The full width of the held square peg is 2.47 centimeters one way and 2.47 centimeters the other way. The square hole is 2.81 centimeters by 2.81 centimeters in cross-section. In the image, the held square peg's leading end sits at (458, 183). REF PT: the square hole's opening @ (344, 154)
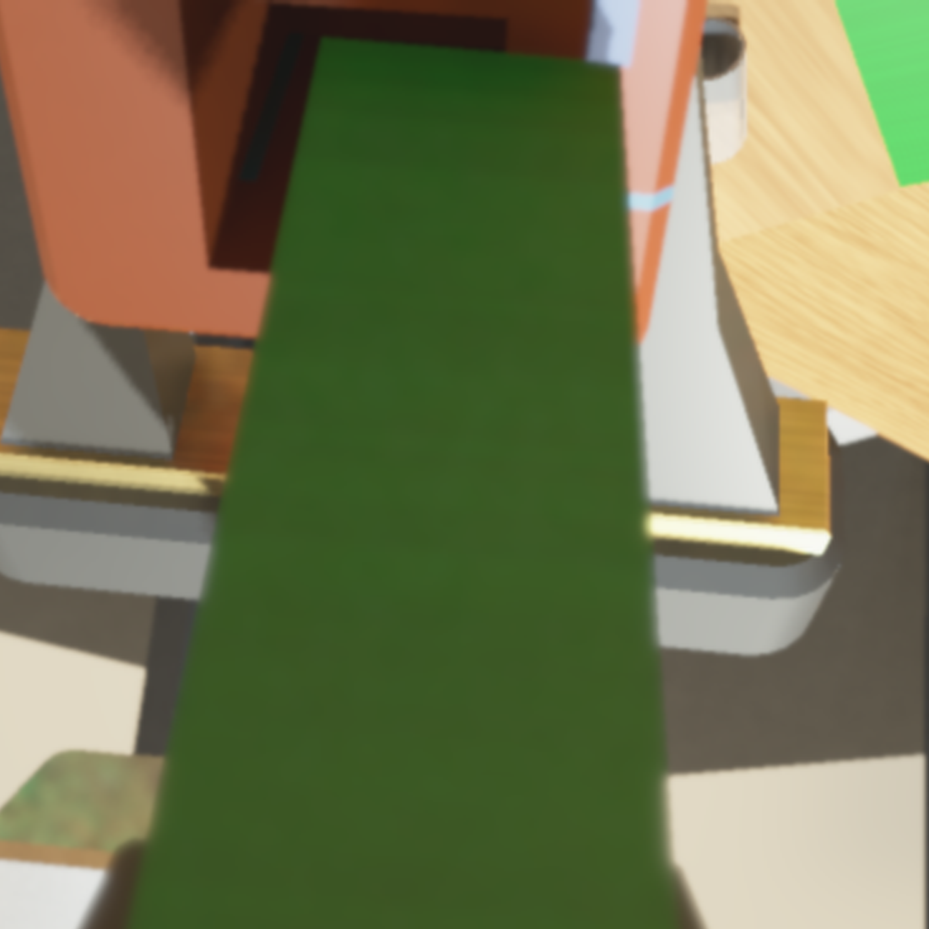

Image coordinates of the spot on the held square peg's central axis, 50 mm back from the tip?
(426, 603)
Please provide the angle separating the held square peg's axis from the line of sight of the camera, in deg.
32°
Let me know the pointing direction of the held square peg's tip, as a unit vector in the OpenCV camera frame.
[0.07, -0.74, 0.66]
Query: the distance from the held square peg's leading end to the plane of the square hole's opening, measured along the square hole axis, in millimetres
4.5 mm
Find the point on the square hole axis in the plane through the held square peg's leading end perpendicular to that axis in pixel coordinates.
(337, 182)
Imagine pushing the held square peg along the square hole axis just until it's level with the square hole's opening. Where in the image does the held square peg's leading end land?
(463, 154)
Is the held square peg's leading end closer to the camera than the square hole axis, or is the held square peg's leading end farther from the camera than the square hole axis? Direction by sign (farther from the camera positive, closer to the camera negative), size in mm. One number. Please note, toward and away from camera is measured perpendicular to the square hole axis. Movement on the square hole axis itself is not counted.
-2.8
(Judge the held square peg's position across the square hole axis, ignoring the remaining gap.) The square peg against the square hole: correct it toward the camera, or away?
away
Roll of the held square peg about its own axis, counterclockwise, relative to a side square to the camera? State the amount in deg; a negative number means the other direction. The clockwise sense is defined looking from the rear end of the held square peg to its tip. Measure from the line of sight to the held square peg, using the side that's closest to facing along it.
-1
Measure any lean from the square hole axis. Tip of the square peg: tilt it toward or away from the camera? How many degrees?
Toward, 2°
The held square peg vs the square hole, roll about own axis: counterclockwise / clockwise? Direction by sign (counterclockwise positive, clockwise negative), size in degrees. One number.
-2
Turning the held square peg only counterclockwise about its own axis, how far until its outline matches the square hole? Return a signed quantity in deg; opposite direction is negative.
2
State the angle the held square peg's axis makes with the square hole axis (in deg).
3°
